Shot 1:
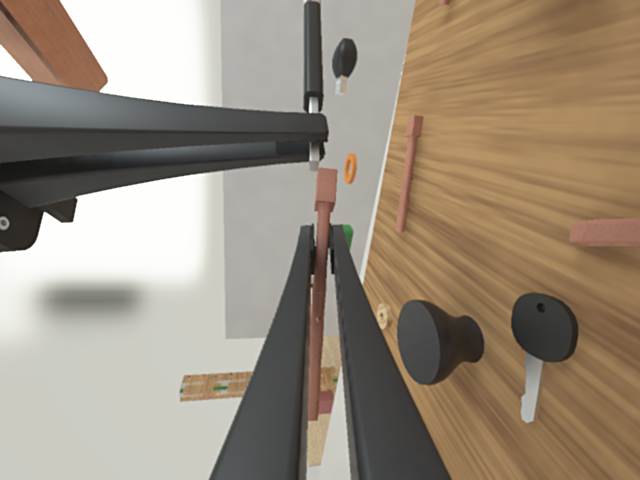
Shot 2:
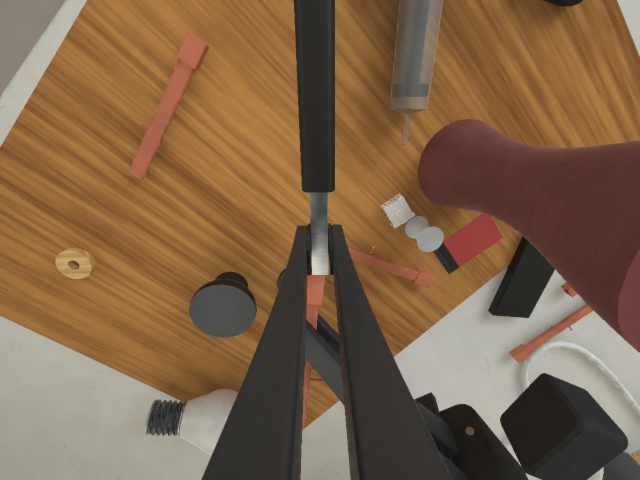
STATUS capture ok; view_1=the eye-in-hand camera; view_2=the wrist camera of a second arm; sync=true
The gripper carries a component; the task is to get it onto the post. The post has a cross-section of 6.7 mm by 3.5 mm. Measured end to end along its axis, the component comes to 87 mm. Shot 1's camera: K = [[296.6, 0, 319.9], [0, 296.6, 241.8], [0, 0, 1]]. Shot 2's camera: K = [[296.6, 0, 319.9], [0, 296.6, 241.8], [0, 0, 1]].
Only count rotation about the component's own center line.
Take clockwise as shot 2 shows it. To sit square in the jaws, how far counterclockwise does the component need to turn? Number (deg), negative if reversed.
-5
